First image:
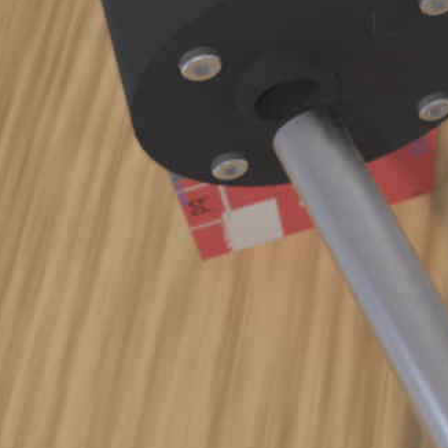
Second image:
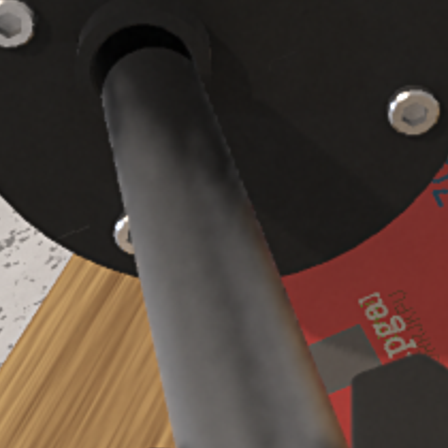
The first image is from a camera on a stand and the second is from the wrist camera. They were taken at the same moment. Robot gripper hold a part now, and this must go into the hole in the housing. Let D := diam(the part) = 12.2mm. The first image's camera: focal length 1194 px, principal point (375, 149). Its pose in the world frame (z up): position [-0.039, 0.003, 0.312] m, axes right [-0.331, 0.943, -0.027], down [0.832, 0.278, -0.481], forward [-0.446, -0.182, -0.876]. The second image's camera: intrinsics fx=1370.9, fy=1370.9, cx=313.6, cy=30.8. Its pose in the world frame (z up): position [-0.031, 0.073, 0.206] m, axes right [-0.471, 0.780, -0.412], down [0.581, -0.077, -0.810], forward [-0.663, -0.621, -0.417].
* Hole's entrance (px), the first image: (290, 102)
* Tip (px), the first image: (303, 127)
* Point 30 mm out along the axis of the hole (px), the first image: (341, 257)
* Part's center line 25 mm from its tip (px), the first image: (369, 247)
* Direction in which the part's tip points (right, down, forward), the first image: [-0.45, -0.77, 0.46]
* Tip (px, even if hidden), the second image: (151, 91)
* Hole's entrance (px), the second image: (143, 71)
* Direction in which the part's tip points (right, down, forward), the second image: [-0.22, -0.34, 0.92]
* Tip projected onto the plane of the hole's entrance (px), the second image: (152, 72)
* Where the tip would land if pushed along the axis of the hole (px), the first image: (295, 102)
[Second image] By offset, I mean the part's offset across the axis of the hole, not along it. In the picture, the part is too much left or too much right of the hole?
Too much right
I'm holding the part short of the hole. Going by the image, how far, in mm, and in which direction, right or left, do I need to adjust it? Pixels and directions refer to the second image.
1 mm, left
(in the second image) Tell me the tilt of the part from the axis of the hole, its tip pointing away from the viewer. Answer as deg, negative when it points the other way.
5.3
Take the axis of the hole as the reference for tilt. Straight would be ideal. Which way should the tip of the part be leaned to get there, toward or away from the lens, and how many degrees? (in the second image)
Toward the lens, 5.3°
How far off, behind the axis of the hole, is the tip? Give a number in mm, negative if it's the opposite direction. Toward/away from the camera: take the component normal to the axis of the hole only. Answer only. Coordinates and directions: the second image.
0
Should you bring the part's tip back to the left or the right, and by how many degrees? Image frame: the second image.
The right, 7.2°
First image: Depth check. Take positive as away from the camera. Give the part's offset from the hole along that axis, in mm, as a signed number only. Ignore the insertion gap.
+1
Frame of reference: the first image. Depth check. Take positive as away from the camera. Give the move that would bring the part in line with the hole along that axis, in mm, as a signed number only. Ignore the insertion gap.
-1
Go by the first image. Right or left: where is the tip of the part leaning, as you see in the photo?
left
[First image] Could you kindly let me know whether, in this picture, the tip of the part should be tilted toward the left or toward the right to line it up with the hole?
The tip should be tilted toward the right.
